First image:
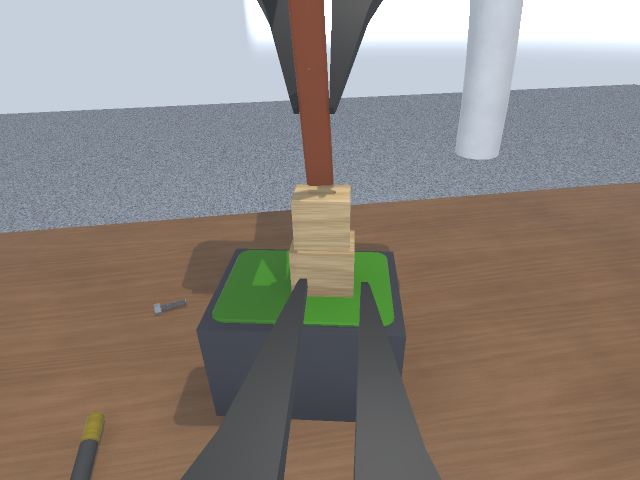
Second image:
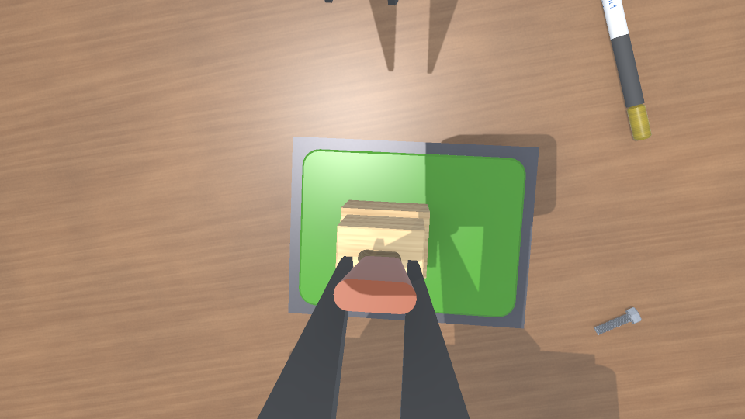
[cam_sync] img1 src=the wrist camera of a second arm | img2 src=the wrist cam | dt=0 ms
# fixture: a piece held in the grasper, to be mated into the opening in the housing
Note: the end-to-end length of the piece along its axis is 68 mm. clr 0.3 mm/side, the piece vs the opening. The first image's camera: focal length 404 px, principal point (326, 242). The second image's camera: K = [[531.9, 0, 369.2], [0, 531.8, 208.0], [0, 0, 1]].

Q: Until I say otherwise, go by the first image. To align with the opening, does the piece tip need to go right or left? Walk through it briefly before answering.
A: Tip at (320, 182), opening at (322, 192)
Gap along the axis ≈ 3.8 mm
Pushed straight in, it lands at (320, 191)
Its miss has a component of 1.5 px left
Scale that way ≈ 2.45 px/mm
Offset = 1.5 / 2.45 = 0.6 mm
So: Right

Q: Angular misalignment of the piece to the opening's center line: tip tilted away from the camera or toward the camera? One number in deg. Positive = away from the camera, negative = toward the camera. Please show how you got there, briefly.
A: If it were straight, the piece would be seen about 68° from end-on
It's seen about 59° from end-on
Its back end leans 68 - 59 = 9° toward the camera, so its tip points away from the camera
So: 9

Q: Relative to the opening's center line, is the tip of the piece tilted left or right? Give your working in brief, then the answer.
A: Tip at (320, 182)
50 mm back along its center line: (309, 50)
If it were straight, that would be at (316, 46)
The difference has a component of 6.8 px left
At about 3.0 px/mm, that's 6.8 / 3.0 = 2.3 mm
Its back end leans asin(2.3 / 50) = 3° that way, so its tip points right
So: Right

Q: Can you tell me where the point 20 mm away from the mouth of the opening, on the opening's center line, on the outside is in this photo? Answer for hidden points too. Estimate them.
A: (320, 143)

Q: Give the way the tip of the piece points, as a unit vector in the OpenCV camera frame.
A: [0.06, 0.77, 0.64]

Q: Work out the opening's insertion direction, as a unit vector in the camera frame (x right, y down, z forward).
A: [0.02, 0.86, 0.51]

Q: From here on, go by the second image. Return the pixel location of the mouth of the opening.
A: (379, 259)

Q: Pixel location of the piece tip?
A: (381, 264)

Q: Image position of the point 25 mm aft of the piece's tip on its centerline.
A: (379, 272)

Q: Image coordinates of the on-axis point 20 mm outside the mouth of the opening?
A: (374, 278)

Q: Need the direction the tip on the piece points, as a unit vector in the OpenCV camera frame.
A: [0.03, 0.04, 1.00]

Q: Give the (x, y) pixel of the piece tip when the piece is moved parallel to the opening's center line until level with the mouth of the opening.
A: (381, 261)

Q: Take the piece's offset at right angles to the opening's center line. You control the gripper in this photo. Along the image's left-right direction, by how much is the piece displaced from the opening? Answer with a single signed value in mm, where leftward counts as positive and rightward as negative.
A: -0.7 mm

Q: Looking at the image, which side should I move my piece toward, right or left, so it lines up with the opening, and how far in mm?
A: Left, 0.7 mm
